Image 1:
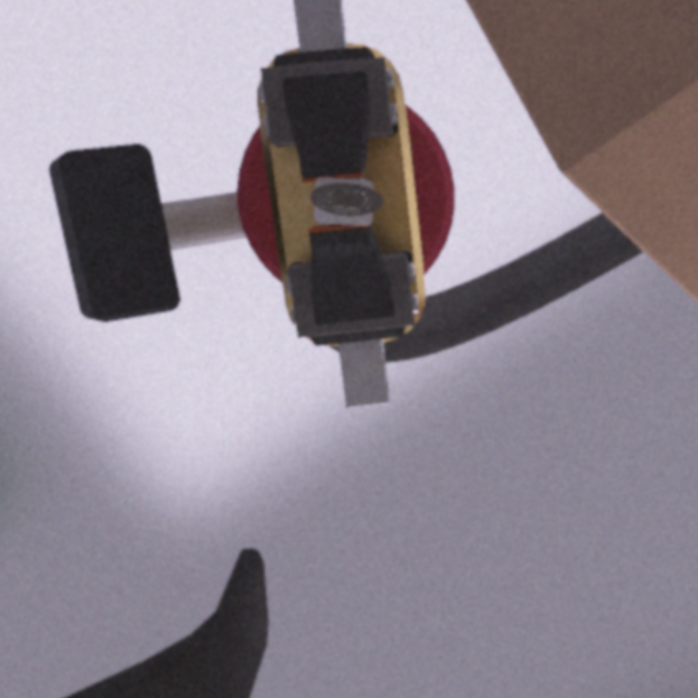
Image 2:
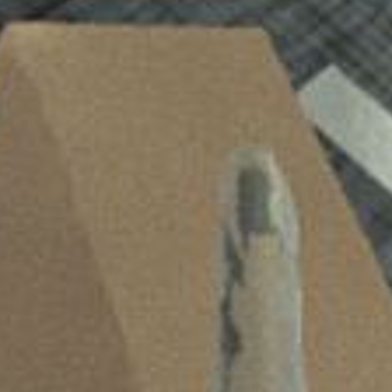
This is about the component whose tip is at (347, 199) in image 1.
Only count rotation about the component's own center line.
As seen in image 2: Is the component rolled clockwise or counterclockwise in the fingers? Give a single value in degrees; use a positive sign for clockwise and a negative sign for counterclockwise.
-9
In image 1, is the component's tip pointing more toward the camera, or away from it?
Toward
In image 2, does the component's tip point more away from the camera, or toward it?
Away
